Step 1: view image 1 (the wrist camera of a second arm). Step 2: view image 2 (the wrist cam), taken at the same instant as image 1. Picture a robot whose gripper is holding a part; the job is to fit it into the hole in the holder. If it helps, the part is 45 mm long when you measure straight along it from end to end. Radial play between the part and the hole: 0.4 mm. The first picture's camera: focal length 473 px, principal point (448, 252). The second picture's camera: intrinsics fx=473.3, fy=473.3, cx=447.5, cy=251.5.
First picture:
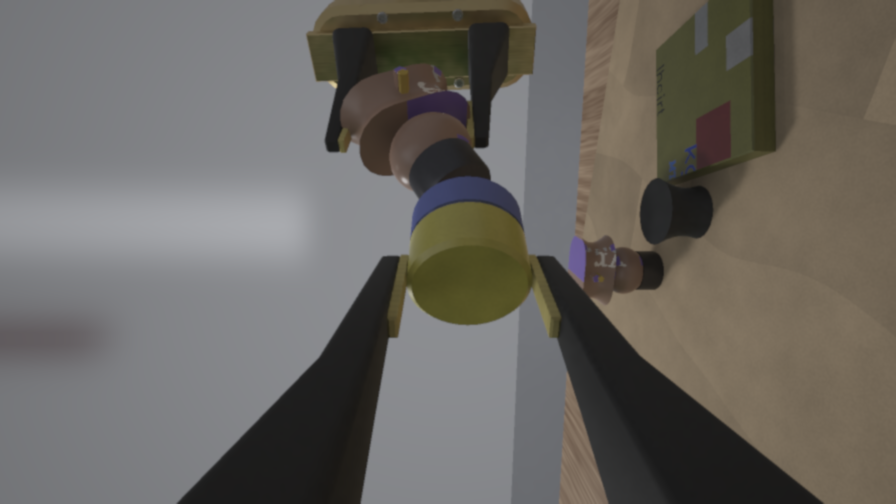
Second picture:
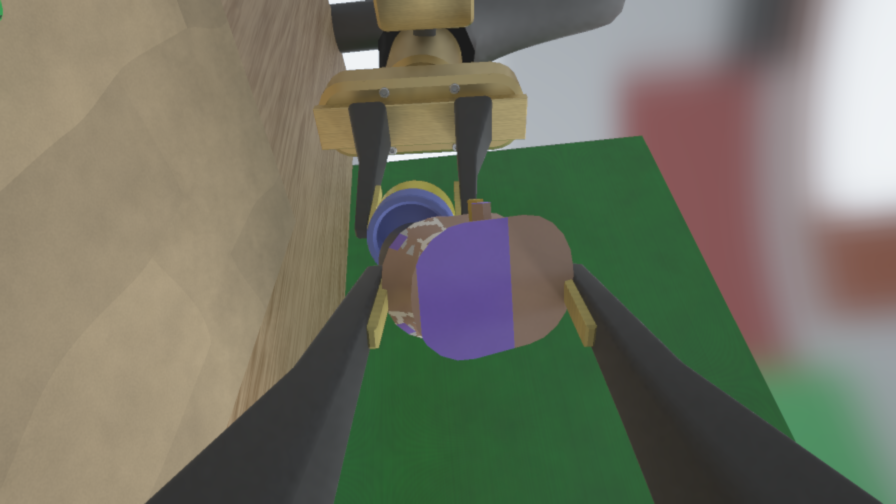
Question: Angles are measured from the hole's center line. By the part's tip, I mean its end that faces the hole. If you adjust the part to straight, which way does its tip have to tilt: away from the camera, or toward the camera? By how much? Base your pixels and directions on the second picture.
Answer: Toward the camera, 19 degrees
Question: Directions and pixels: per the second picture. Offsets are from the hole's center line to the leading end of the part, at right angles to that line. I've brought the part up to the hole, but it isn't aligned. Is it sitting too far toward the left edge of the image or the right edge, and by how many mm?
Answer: The right edge, 1.7 mm
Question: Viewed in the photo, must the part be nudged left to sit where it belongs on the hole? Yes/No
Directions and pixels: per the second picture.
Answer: Yes
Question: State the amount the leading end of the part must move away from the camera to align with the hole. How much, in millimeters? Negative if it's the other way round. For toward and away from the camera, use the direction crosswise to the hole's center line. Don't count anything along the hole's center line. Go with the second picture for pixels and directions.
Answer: -1.1
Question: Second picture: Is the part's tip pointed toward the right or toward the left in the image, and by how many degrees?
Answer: Toward the left, 24°
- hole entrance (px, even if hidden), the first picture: (466, 221)
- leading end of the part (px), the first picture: (460, 193)
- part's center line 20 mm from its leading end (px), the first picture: (429, 151)
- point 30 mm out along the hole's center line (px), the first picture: (463, 160)
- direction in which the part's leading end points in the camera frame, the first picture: [0.47, 0.71, -0.52]
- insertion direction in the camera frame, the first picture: [0.00, 0.68, -0.74]
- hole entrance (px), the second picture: (411, 239)
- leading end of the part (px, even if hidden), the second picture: (413, 259)
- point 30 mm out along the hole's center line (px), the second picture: (403, 275)
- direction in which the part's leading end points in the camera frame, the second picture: [-0.46, -0.11, 0.88]
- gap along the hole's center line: 14.9 mm
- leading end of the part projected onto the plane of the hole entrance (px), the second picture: (416, 243)
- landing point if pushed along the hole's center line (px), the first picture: (461, 225)
